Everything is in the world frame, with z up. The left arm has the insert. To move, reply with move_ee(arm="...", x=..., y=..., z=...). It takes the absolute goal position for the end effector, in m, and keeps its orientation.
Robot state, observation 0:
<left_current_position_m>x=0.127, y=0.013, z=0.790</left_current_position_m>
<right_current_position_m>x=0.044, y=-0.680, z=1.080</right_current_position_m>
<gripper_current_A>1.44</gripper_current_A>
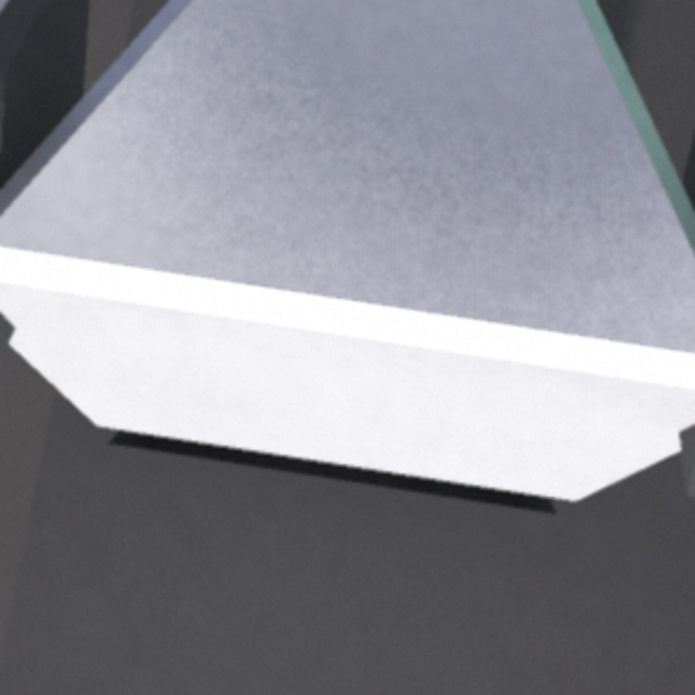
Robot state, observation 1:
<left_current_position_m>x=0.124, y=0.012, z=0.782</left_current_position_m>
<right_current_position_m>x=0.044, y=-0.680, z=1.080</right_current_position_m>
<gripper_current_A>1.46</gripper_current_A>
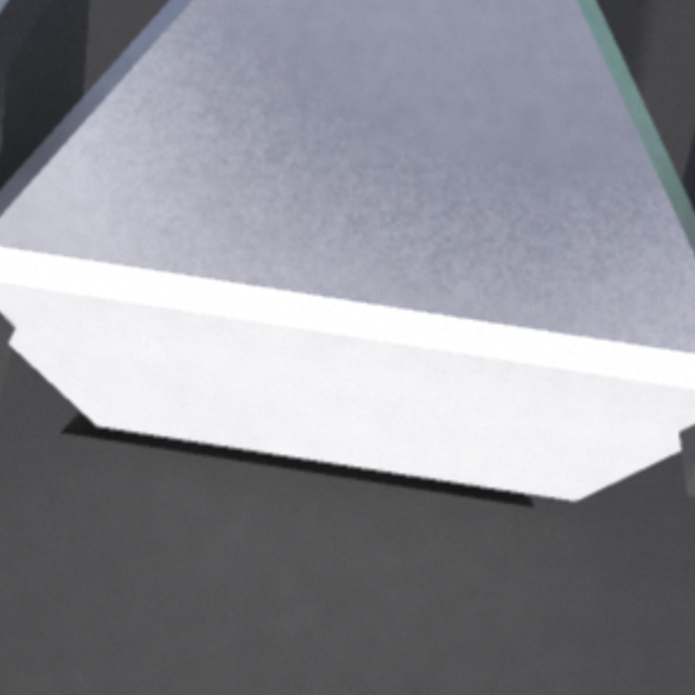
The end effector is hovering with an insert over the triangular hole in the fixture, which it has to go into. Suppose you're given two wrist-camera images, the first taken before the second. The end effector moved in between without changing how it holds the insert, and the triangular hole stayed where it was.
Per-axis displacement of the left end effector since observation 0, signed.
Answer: x=-0.003, y=-0.001, z=-0.008
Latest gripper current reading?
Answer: 1.46 A
